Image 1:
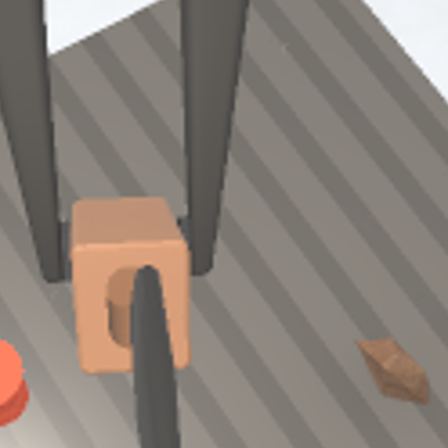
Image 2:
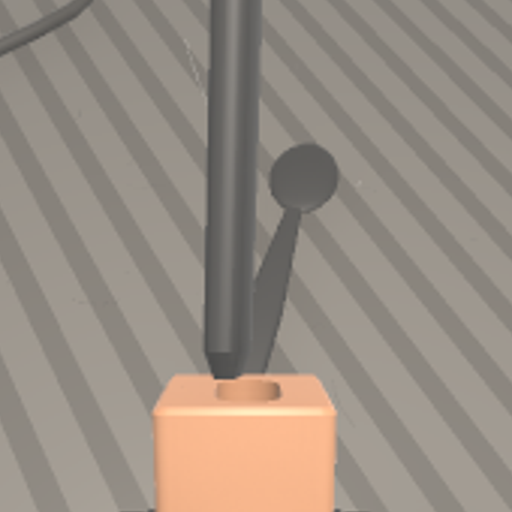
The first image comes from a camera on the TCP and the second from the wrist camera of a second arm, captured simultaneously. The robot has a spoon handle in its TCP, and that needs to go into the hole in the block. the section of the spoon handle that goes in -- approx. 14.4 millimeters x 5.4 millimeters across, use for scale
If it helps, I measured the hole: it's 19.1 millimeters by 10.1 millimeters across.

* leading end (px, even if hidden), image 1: (143,290)
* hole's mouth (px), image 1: (130,308)
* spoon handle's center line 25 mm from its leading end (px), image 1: (148,334)
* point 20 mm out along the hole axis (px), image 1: (135,335)
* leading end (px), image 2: (227,376)
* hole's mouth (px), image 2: (248,390)
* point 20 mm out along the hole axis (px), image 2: (248,257)
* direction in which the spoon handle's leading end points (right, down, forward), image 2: [-0.03, 0.98, 0.19]
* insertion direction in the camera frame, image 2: [0.00, 0.96, 0.27]
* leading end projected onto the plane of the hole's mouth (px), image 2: (227,395)
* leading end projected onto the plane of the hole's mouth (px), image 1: (142,287)
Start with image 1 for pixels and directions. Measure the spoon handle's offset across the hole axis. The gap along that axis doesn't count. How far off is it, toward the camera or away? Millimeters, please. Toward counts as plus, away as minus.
+4.1 mm
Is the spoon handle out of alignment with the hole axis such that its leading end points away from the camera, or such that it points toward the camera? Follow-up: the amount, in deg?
4 deg toward
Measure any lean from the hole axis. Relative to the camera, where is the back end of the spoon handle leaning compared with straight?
Away from the camera
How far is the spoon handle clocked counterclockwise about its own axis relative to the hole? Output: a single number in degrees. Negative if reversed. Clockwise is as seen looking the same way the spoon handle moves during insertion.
-10
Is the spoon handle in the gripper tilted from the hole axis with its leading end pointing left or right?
right
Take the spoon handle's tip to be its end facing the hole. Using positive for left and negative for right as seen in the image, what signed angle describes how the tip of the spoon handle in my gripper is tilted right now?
-2°
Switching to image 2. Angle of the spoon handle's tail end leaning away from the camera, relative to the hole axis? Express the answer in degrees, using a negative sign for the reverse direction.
5
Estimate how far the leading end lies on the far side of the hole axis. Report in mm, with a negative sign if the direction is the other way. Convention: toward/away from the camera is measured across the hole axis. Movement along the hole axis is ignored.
-4.7
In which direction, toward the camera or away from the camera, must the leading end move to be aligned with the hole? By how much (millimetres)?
4.7 mm away
